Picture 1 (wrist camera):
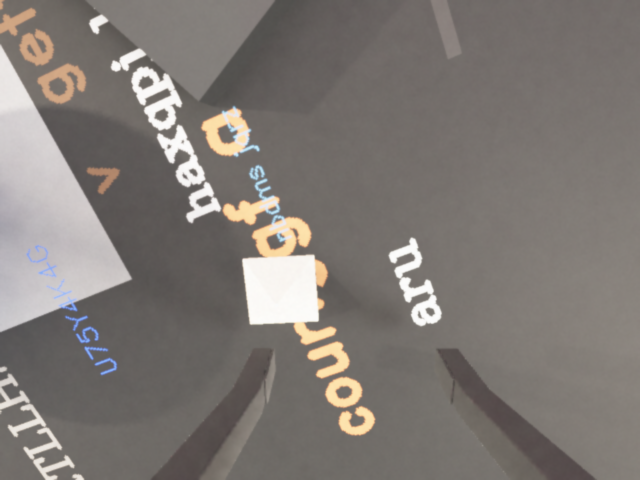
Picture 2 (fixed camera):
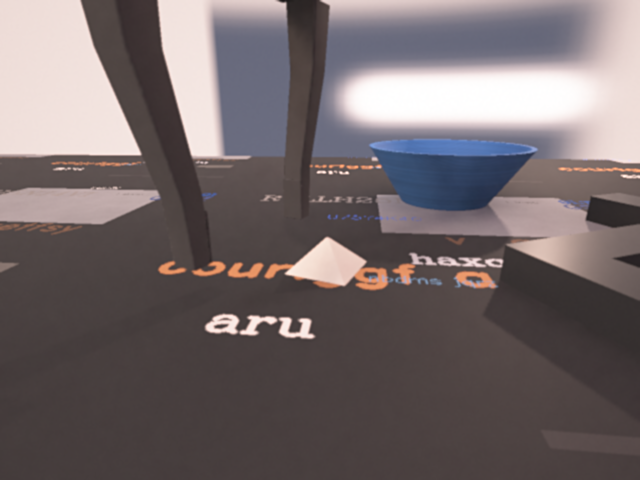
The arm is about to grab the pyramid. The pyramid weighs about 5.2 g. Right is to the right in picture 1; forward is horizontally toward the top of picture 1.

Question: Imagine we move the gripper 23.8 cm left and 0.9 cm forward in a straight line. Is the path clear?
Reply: No.
